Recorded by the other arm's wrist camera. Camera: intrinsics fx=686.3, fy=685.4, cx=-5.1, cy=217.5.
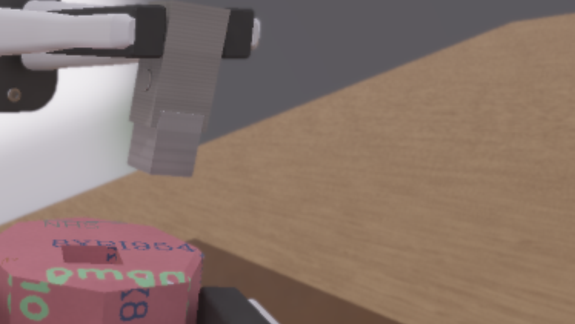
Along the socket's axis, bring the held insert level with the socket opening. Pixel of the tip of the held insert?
(154, 224)
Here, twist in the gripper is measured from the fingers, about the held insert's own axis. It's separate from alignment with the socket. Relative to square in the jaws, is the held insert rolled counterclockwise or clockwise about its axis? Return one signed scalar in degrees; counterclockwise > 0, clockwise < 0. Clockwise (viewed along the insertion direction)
-5
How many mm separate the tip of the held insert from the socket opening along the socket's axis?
10.1 mm
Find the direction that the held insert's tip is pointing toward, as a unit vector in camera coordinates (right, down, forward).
[-0.12, 0.96, 0.24]
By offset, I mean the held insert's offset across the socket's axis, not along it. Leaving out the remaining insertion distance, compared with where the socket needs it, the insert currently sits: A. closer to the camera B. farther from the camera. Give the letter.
B
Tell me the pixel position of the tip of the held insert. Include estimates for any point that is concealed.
(158, 171)
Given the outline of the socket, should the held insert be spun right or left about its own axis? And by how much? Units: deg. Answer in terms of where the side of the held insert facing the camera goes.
left, 19°
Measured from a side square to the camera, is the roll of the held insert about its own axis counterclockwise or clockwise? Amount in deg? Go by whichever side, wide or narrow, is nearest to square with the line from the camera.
counterclockwise, 32°
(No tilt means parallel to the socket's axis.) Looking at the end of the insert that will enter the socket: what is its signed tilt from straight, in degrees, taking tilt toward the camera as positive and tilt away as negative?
3°
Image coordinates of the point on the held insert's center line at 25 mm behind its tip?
(184, 30)
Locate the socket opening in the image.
(91, 254)
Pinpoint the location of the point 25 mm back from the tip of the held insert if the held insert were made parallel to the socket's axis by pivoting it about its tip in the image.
(171, 28)
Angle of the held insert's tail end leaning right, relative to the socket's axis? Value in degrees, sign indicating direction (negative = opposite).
5
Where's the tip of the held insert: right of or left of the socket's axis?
right
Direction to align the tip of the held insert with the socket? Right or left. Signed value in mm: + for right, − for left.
-10.2
